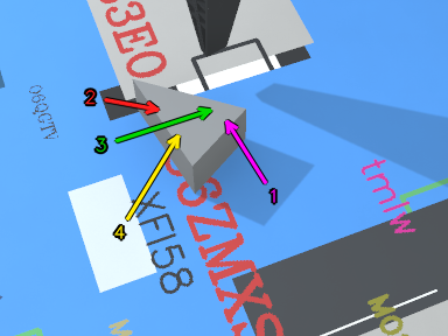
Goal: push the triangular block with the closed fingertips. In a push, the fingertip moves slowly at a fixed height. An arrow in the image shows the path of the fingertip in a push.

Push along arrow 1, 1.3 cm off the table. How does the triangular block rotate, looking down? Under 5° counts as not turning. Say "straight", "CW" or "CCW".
CCW
